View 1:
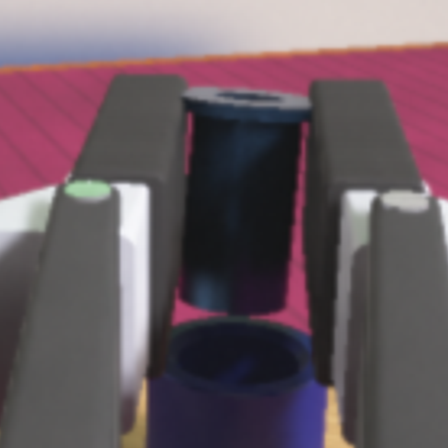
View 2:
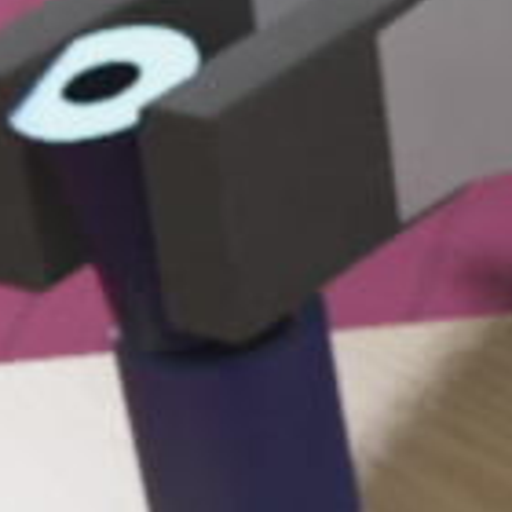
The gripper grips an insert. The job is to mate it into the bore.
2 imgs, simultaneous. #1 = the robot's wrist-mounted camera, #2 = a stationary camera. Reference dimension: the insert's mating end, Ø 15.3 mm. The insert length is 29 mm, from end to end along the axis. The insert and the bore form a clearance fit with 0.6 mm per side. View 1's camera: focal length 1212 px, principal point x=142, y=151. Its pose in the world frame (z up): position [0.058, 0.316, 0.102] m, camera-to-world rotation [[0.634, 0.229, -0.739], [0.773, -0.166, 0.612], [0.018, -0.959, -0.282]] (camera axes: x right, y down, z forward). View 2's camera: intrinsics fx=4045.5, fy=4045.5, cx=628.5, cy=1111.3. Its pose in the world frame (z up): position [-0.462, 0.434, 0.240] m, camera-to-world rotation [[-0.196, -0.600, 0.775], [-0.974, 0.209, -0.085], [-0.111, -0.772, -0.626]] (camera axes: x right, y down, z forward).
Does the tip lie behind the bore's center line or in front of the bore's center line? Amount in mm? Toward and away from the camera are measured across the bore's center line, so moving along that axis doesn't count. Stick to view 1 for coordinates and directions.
Behind, 7 mm

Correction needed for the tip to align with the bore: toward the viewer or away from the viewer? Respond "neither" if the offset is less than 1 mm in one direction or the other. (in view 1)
Toward

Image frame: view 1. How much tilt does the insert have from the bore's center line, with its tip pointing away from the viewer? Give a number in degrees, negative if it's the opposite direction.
-8

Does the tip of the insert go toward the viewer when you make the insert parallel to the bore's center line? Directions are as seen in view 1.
No

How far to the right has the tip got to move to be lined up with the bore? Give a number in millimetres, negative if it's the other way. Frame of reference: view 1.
+1

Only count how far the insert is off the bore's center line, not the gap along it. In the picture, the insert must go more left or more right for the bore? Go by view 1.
More right
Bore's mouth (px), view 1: x=238, y=351
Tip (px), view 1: x=232, y=300
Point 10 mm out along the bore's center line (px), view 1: x=241, y=283
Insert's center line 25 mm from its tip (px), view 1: x=247, y=124
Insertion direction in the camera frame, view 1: [-0.02, 0.96, 0.28]
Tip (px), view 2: x=180, y=310
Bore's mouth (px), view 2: x=217, y=318
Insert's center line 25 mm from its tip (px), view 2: x=111, y=113
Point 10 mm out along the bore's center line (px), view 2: x=201, y=237
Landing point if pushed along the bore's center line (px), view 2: x=188, y=348
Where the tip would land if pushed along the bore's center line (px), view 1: x=231, y=330
